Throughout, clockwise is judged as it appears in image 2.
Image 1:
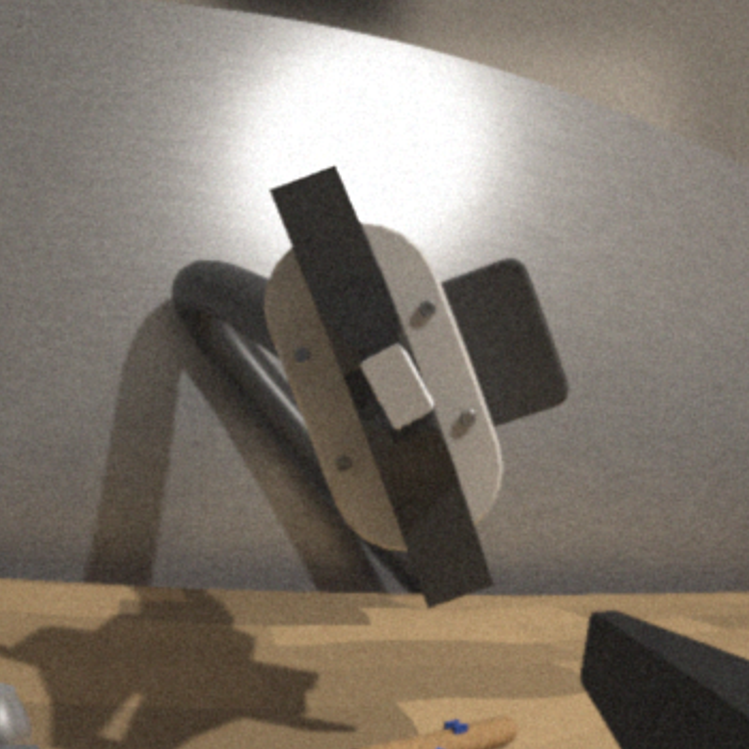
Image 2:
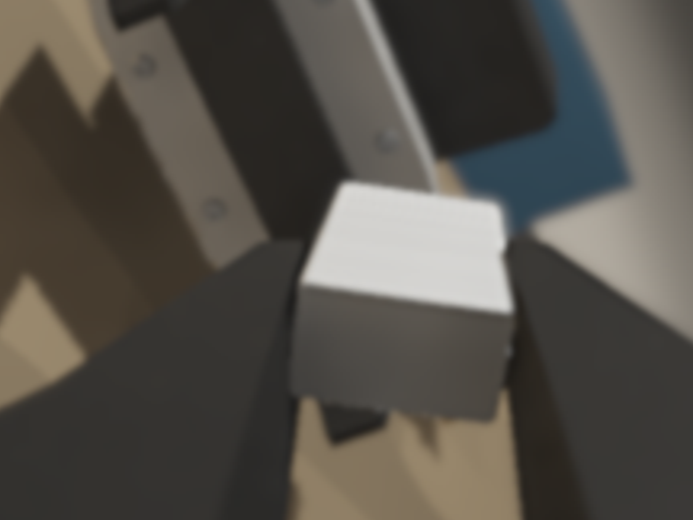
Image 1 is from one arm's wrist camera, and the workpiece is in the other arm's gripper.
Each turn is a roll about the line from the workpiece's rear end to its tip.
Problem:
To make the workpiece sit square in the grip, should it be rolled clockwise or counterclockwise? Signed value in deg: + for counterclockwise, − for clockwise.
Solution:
8
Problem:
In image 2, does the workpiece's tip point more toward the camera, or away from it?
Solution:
away
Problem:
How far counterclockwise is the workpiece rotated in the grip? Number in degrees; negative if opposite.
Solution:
-8
